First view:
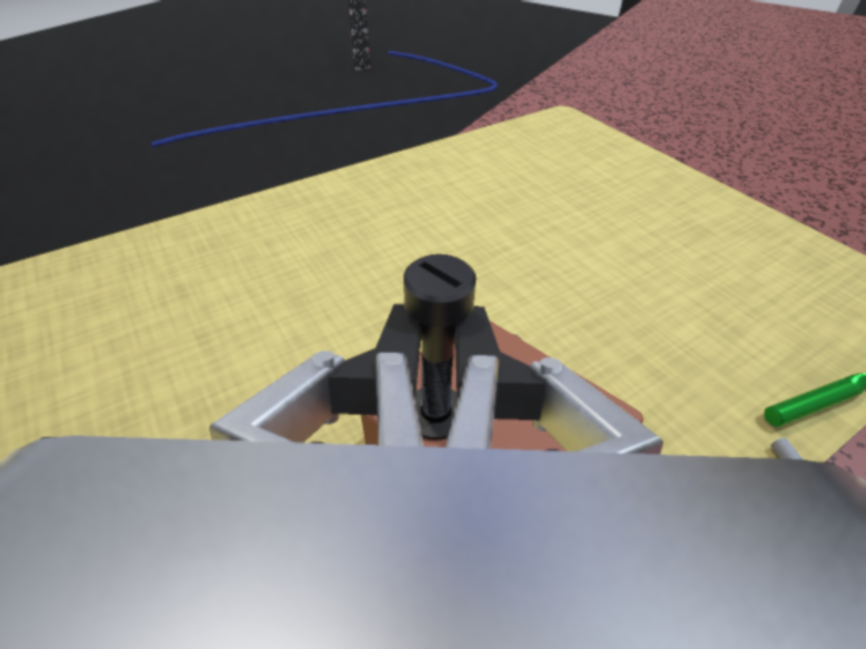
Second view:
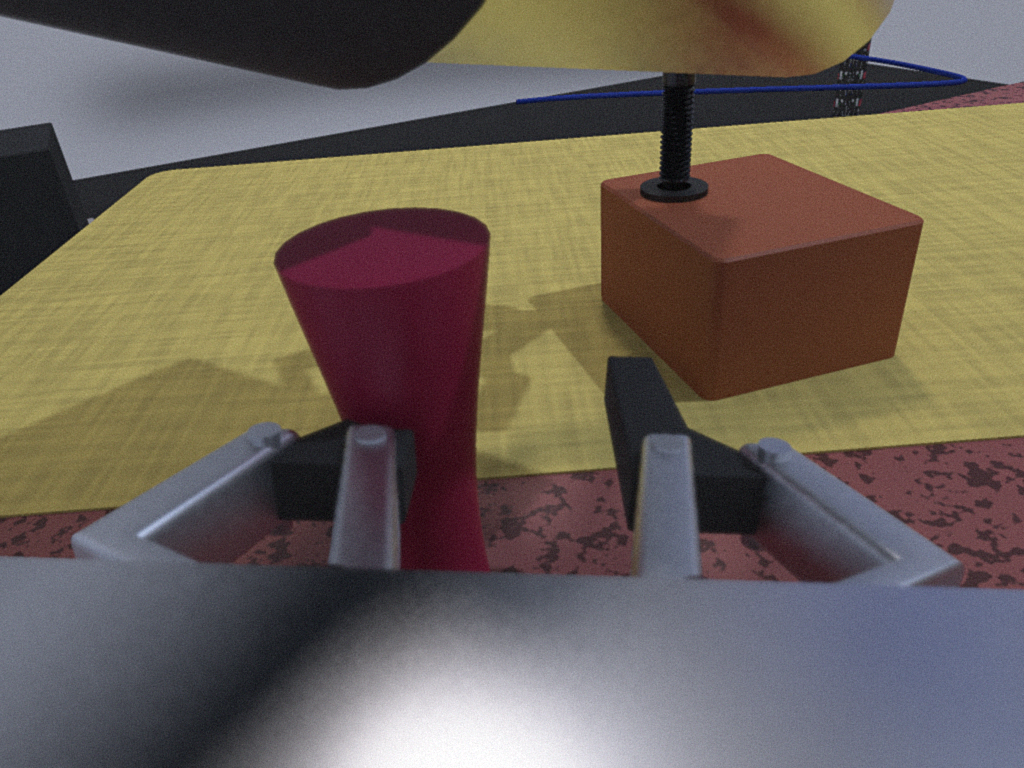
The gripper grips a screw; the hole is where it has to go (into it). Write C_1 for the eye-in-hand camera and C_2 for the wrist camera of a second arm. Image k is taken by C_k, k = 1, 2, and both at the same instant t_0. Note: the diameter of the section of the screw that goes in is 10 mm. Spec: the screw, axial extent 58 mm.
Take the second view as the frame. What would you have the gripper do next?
It's lined up and straight, so guide it straight in.
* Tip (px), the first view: (435, 406)
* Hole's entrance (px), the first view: (435, 409)
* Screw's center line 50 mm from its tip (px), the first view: (439, 297)
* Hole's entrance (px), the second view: (674, 185)
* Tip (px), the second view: (674, 178)
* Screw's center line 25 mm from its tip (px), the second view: (678, 95)
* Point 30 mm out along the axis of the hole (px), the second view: (678, 86)
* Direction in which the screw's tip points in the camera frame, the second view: [0.06, 0.85, 0.52]
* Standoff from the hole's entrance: 2.2 mm
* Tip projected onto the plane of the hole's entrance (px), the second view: (674, 185)
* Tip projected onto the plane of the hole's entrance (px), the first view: (435, 409)
